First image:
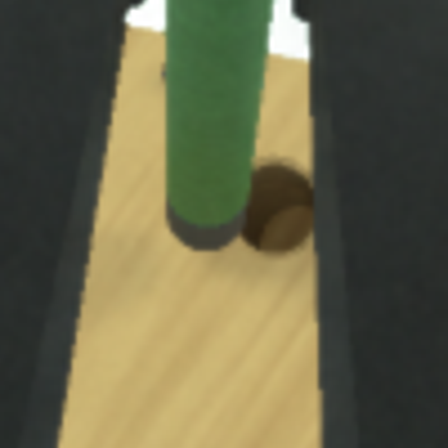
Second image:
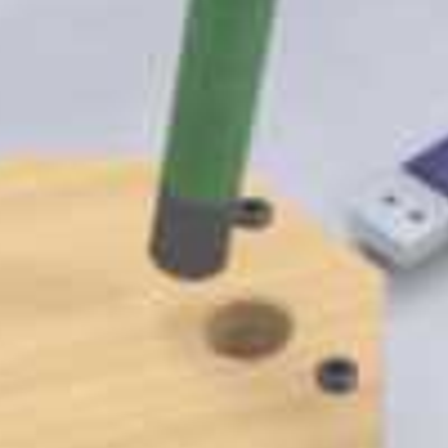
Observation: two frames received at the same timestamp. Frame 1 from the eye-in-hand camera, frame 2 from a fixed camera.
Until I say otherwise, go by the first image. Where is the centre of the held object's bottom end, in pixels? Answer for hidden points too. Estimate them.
[205, 212]

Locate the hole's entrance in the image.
[273, 207]

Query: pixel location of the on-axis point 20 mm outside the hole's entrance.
[252, 175]

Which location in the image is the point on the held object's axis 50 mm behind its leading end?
[213, 87]

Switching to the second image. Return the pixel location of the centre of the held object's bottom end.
[187, 259]

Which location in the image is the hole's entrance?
[247, 324]

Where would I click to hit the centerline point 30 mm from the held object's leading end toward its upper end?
[222, 60]

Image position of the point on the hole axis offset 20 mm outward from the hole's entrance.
[242, 193]

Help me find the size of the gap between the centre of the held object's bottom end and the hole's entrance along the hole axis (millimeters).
8.1 mm

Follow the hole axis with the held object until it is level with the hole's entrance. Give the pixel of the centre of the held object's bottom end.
[189, 310]

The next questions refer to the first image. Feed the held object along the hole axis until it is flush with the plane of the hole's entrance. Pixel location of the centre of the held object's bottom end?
[215, 224]

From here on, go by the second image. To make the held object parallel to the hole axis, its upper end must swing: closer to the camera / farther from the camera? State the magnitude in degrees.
Farther, 2.7°

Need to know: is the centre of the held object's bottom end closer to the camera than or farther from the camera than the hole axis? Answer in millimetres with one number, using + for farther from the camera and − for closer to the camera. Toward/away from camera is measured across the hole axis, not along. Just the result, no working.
2.8

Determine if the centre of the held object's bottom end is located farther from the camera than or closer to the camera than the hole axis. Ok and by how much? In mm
Farther, 2.8 mm

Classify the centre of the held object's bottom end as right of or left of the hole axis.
Left

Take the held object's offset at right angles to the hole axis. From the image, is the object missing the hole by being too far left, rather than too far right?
Yes

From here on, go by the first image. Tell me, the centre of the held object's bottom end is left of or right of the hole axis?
Left

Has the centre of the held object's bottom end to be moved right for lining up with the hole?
Yes
